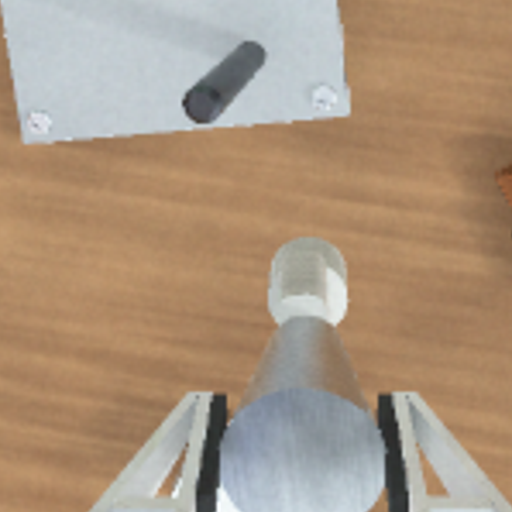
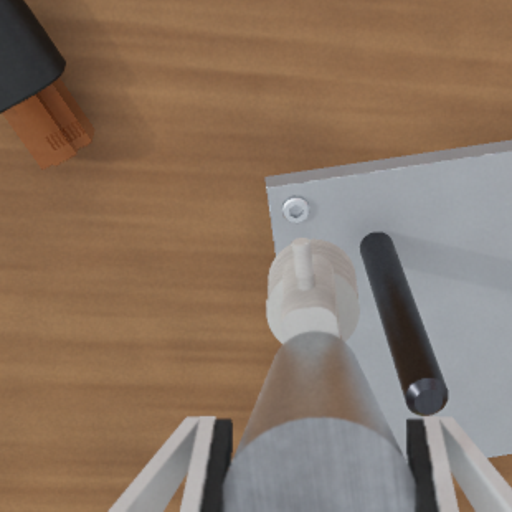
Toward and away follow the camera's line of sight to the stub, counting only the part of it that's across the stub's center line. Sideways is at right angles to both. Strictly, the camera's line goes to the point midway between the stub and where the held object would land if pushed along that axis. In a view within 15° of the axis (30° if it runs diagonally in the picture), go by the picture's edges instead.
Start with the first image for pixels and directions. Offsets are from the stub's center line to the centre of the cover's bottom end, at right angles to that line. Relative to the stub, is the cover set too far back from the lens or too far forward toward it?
Too far back from the lens, 15.6 mm.
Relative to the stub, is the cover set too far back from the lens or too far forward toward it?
Too far back from the lens, 15.6 mm.
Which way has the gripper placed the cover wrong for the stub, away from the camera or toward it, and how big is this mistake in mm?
Away from the camera, 15.6 mm.
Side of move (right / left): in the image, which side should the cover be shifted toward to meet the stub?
Left
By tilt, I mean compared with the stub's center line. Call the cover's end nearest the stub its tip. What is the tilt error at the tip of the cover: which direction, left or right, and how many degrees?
Left, 5.9°
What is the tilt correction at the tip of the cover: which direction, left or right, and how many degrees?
Right, 5.9°
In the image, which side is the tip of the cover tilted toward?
Left
